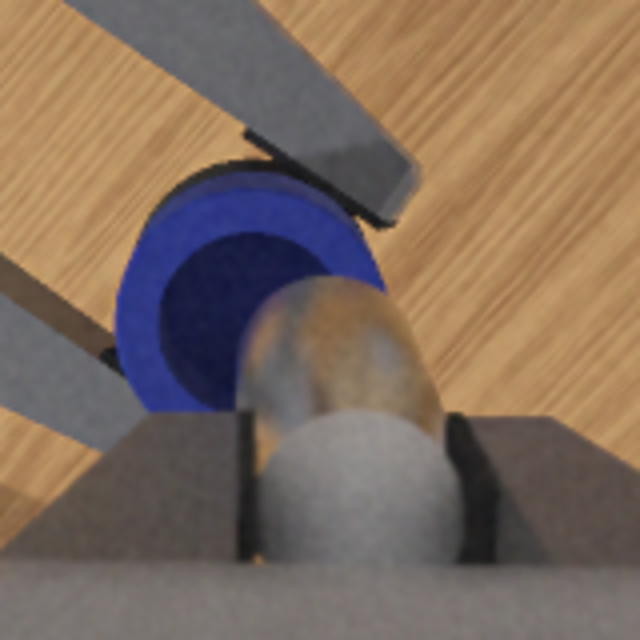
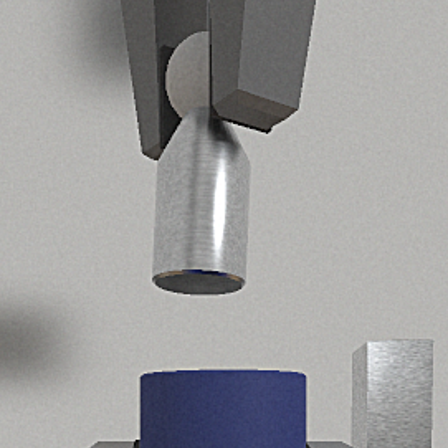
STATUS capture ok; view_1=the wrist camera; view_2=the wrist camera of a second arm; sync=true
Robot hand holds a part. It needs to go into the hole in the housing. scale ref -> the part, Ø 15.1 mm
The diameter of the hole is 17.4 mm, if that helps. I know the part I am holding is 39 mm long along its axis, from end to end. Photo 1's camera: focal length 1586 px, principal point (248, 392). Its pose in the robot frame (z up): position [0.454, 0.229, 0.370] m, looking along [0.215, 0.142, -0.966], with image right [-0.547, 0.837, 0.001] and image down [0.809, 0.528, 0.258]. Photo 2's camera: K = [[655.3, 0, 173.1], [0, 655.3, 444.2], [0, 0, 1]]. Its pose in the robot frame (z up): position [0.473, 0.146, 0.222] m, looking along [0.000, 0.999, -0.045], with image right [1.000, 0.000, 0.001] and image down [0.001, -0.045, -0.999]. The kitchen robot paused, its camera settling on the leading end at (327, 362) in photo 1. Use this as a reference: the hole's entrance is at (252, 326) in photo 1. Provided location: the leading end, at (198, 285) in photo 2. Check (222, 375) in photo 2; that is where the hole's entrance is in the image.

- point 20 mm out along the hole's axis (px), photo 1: (253, 380)
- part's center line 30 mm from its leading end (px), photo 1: (354, 500)
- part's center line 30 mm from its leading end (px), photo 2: (207, 97)
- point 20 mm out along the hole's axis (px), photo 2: (222, 243)
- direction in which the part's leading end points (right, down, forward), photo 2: [-0.05, 1.00, 0.00]
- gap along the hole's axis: 14.6 mm
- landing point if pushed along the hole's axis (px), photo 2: (198, 376)
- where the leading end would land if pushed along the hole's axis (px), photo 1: (319, 324)
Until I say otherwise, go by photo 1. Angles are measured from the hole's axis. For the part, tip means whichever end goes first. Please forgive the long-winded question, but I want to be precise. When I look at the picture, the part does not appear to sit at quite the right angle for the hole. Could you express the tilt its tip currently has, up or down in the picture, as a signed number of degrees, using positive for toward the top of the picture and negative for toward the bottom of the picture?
+4°
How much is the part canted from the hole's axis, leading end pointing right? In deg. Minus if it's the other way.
-1
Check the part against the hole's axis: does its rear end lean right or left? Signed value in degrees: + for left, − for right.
-1
